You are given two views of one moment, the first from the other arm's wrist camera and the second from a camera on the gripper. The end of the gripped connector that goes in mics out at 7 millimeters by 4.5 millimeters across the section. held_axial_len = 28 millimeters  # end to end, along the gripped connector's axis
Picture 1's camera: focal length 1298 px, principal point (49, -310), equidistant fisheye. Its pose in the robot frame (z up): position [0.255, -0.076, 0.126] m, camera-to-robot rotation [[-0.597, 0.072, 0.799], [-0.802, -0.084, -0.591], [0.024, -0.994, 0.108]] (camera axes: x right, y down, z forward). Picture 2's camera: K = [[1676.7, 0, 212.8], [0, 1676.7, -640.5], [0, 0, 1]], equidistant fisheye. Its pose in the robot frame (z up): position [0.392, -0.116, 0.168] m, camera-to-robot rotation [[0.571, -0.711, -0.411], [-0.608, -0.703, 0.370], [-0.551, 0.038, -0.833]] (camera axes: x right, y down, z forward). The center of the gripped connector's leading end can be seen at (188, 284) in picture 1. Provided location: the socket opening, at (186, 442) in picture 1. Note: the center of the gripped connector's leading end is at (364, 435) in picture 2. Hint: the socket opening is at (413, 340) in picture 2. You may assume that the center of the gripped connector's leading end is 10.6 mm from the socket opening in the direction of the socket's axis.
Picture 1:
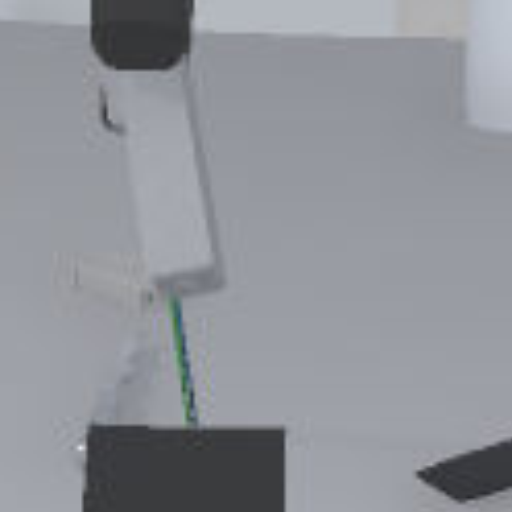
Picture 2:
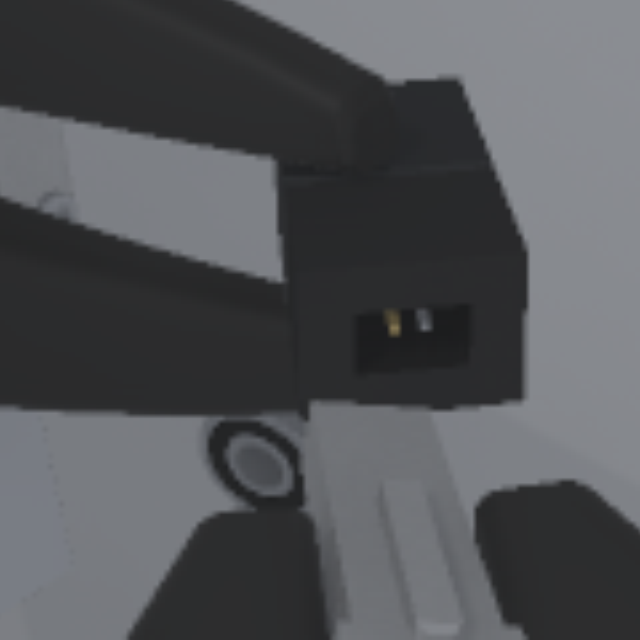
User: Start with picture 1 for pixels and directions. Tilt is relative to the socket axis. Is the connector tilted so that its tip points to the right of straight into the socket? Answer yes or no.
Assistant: yes
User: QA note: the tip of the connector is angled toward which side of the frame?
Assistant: Right
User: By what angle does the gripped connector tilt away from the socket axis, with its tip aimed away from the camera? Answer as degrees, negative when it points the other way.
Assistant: 0
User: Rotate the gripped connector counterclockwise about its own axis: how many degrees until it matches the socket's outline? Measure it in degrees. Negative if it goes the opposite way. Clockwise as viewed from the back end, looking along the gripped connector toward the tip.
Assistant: +10
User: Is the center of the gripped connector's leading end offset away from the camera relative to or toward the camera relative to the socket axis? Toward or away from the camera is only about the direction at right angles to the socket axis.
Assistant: toward
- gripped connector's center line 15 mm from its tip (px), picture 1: (157, 90)
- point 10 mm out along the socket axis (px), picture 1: (191, 306)
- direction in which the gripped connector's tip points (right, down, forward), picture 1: [0.10, 0.74, -0.67]
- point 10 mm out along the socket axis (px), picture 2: (434, 426)
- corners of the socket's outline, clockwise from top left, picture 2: (354, 314), (471, 303), (470, 365), (355, 375)
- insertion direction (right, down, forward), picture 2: [-0.02, 0.00, 1.00]
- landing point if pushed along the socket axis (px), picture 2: (348, 342)
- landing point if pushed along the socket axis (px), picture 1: (182, 434)
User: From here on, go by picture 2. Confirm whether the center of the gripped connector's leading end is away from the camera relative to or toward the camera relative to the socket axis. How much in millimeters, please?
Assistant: toward, 1 mm
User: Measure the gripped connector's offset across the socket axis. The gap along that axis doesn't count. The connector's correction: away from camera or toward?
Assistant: Away from the camera.
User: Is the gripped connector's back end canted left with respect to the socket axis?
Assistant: no
